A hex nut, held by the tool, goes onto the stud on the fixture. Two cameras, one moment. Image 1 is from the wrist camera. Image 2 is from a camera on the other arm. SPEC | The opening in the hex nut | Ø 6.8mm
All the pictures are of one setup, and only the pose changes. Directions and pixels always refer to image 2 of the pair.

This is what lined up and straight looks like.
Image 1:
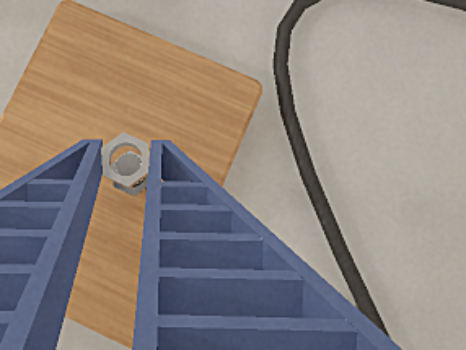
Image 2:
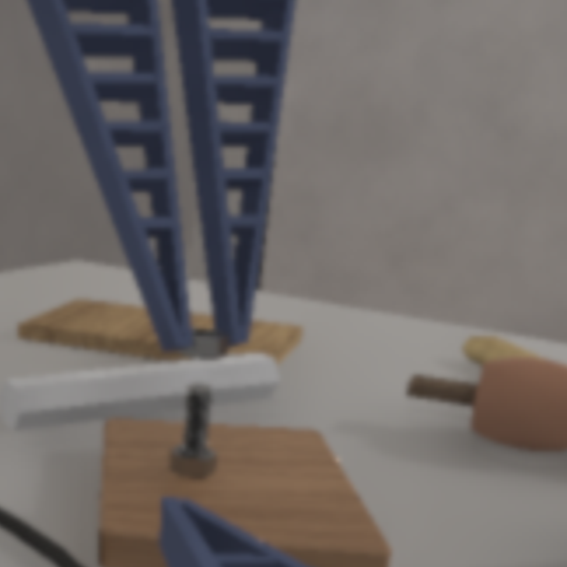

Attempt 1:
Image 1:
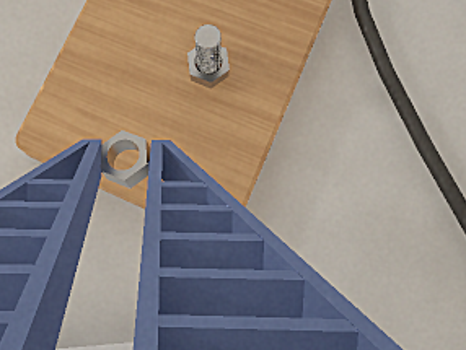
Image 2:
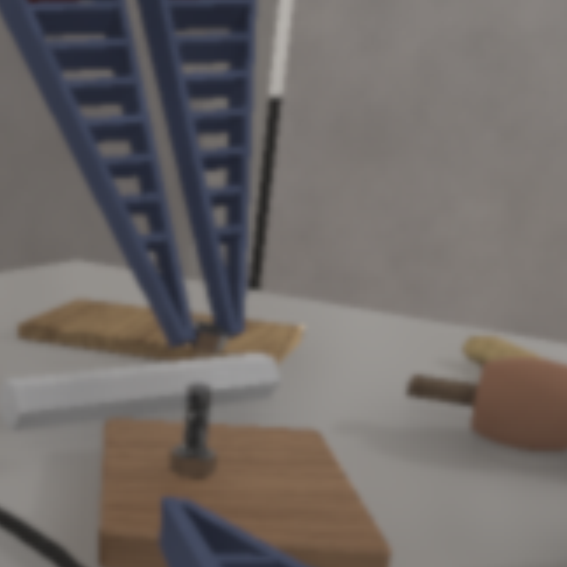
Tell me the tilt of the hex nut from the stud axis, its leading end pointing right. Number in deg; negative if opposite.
-12
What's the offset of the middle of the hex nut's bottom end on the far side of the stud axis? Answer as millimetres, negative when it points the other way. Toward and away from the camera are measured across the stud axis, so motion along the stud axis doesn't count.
33.6
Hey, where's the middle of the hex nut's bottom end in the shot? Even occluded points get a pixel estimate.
(203, 345)
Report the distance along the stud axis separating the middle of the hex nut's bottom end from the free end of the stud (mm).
1.5 mm

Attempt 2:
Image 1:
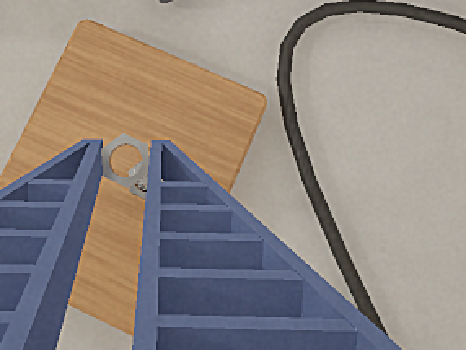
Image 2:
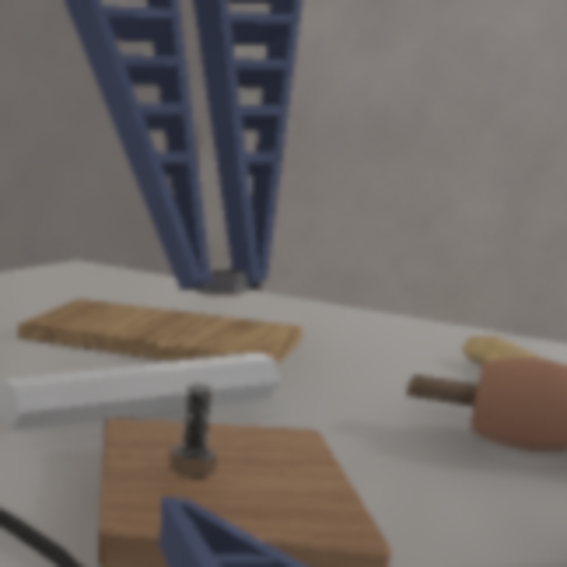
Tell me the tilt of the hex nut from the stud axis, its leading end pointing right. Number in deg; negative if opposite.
3
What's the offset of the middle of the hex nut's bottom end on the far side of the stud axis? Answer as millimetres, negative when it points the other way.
1.9
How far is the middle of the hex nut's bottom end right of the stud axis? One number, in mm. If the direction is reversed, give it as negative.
2.7
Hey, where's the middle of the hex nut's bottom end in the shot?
(221, 293)
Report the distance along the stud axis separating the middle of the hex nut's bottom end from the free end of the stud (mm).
21.7 mm

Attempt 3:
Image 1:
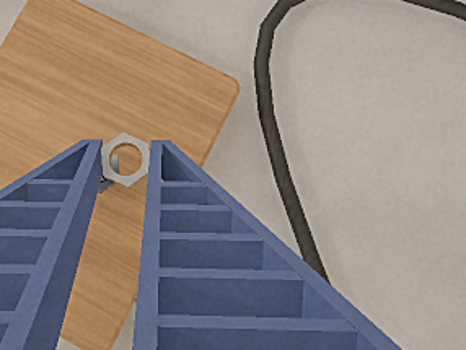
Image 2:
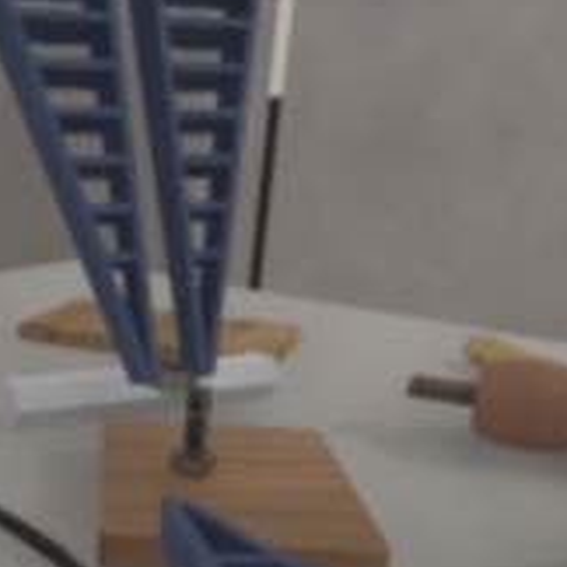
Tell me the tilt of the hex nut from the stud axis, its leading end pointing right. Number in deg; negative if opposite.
0
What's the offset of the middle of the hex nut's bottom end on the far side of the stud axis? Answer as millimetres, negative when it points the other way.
-3.9
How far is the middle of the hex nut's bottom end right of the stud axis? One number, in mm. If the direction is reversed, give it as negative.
-6.7
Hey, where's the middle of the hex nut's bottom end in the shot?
(170, 387)
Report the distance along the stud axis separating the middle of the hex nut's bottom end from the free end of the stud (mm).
0.4 mm

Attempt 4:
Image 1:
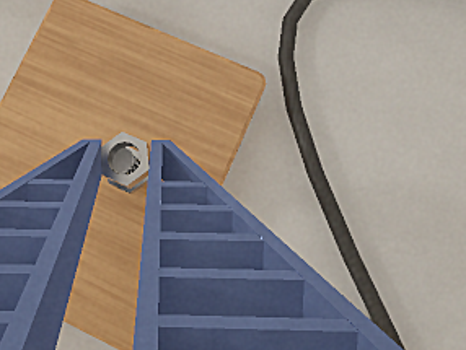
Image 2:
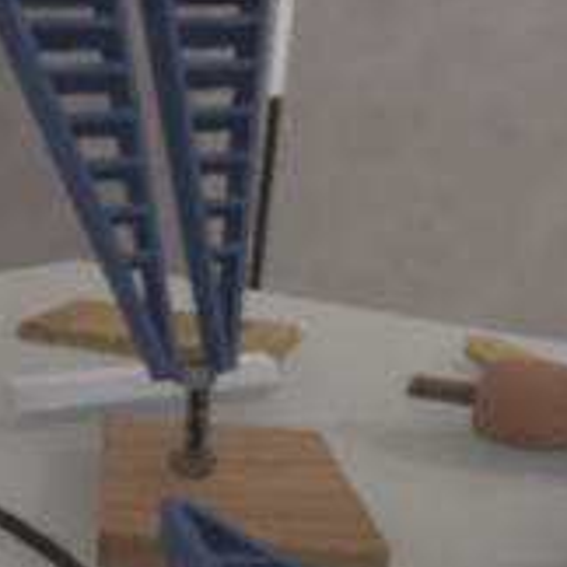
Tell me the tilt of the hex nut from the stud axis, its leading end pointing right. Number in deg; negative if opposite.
-4
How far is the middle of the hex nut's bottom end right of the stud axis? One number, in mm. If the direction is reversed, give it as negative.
-2.0
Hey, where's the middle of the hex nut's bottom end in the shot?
(191, 383)
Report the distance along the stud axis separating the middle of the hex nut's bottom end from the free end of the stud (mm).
0.8 mm
